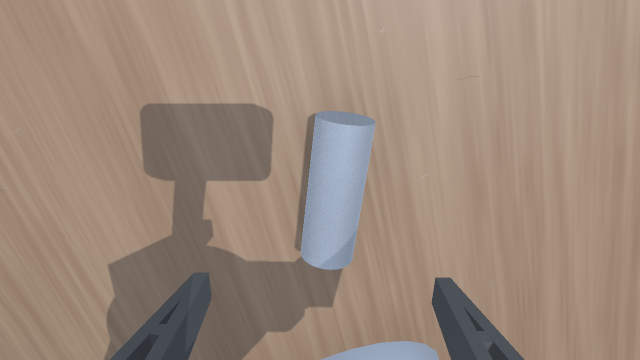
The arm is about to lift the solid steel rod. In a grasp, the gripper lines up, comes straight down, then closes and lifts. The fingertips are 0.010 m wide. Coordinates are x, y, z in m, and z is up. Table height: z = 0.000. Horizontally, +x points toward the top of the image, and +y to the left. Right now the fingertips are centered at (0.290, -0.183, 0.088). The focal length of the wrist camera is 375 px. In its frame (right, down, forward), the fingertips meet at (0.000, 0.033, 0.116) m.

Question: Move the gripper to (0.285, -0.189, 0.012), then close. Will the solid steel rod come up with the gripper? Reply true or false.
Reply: true

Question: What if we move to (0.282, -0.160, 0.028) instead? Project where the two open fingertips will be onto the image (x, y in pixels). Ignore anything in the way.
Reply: (198, 217) and (346, 220)

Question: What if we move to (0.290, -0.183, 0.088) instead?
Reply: (208, 285) and (431, 290)

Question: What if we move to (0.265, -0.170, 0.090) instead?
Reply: (175, 350) and (385, 354)

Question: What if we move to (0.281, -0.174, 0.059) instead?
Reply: (209, 256) and (387, 260)
